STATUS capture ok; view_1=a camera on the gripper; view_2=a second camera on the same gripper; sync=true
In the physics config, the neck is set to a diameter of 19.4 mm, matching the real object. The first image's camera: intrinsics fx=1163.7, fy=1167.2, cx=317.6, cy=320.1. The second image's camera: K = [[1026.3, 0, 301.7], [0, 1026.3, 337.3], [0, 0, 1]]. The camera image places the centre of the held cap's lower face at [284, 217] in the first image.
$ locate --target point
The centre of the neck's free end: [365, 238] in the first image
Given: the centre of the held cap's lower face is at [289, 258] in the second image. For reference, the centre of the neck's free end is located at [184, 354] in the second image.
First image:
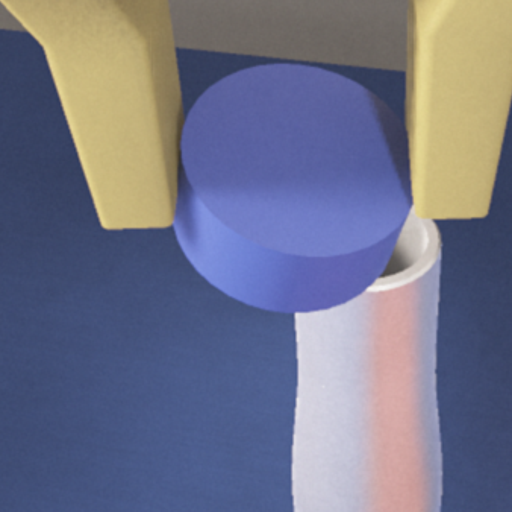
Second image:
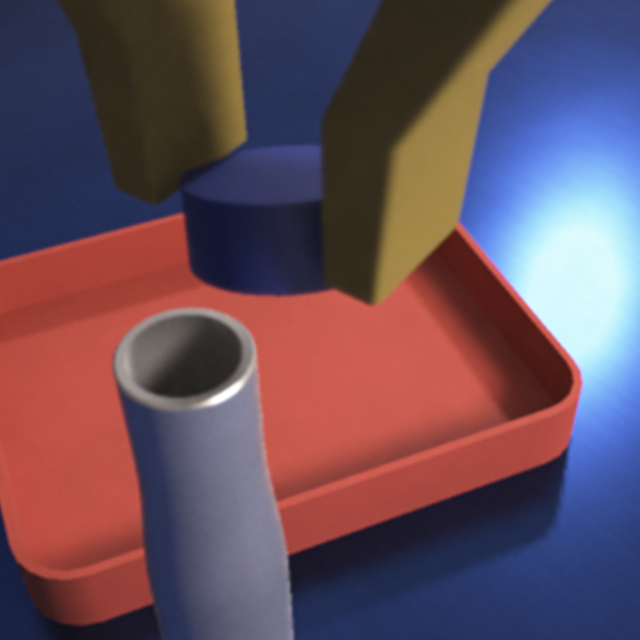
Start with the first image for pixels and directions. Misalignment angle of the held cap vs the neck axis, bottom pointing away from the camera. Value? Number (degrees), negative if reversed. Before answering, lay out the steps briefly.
If it were straight, the held cap would be seen about 51° from end-on
It's seen about 37° from end-on
Its top leans 51 - 37 = 14° nearer to the camera, so its bottom points further from the camera
So: 14
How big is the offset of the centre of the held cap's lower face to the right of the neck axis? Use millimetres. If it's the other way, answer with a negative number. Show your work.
Bottom at [284, 217], neck at [365, 238]
Gap along the axis ≈ 13.3 mm
Pushed straight on, it lands at [290, 302]
Its miss has a component of 77.8 px to the left
Scale that way ≈ 7.97 px/mm
Offset = 77.8 / 7.97 = 9.8 mm
So: -9.8
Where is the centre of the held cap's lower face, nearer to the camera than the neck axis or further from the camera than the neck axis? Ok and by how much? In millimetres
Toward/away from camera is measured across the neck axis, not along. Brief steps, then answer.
The first image: bottom at [284, 217], neck at [365, 238]
The second image: bottom at [289, 258], neck at [184, 354]
Let g be the gap along the axis, d the offset away from the first image's camera, and s the offset to the right in the first image
s ≈ -9.8 mm
In the first image it looks 2.4 mm out along the axis: 0.76 g + 0.65 d + 0.03 s = 2.4
In the second image it looks 10.0 mm out along the axis: 0.71 g - 0.48 d + 0.51 s = 10.0
Solving: g = 13.4 mm, d = -11.5 mm
So: 11.5 mm nearer
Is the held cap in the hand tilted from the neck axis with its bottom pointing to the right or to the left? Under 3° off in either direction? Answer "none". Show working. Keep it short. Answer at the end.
Bottom at [284, 217]
10 mm back along its center line: [300, 163]
If it were straight, that would be at [279, 145]
The difference has a component of 20.3 px to the right
At about 9.31 px/mm, that's 20.3 / 9.31 = 2.2 mm
Its top leans asin(2.2 / 10) = 13° that way, so its bottom points to the left
So: left
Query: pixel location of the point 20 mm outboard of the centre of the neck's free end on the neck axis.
[365, 106]
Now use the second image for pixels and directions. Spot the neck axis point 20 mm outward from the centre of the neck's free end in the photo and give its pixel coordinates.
[165, 238]
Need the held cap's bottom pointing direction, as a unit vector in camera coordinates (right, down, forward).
[0.06, 0.91, 0.42]
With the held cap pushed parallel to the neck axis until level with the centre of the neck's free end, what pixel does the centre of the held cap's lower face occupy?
[293, 333]
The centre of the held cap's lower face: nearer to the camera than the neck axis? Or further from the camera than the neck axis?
further
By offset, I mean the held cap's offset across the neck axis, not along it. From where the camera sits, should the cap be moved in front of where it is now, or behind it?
in front
